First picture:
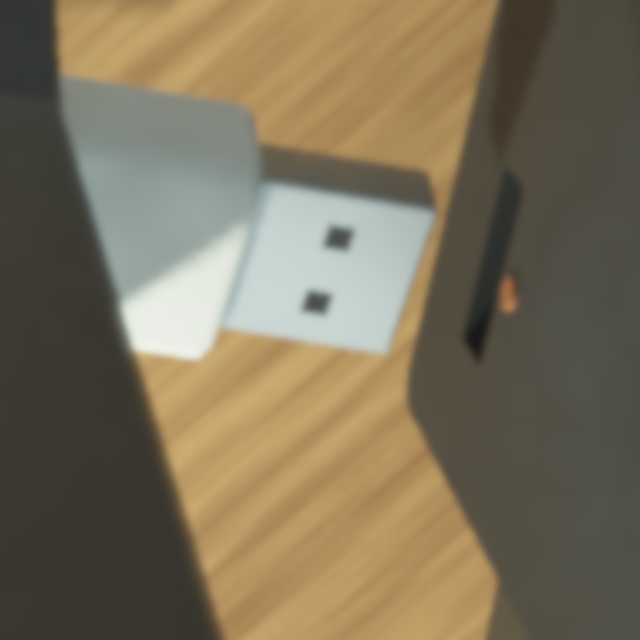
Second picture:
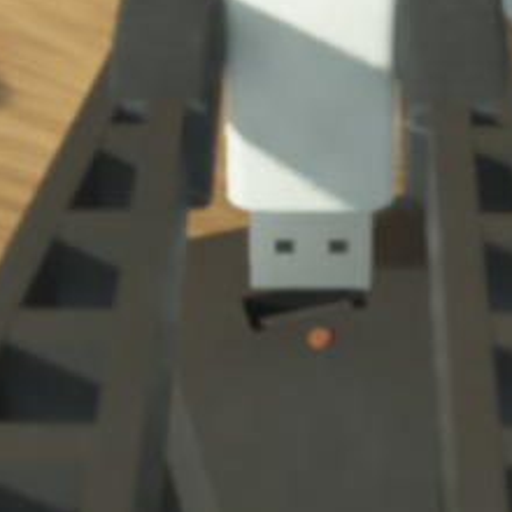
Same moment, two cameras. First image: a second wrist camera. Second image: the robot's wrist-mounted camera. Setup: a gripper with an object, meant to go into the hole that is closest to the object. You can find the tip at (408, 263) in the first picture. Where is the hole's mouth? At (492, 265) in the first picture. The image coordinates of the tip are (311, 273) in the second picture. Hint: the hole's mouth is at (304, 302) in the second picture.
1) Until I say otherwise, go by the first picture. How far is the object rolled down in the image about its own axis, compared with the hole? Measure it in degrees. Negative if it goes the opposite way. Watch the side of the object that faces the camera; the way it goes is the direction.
17.4

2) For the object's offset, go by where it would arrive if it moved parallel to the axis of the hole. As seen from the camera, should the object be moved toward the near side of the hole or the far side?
far

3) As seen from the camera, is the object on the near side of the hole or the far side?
near
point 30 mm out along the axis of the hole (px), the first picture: (48, 190)
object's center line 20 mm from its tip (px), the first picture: (108, 213)
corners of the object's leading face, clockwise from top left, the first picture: (429, 169), (439, 211), (387, 356), (379, 312)
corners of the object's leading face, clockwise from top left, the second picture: (253, 257), (371, 258), (371, 289), (251, 288)
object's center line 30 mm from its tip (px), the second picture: (312, 32)
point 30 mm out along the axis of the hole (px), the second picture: (304, 70)
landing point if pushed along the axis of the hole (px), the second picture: (311, 319)
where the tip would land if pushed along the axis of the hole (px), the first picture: (501, 278)

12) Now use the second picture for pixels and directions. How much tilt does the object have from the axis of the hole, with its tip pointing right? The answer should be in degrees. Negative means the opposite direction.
0.0

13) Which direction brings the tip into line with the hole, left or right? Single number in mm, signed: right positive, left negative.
-1

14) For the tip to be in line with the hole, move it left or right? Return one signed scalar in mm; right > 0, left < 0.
-1
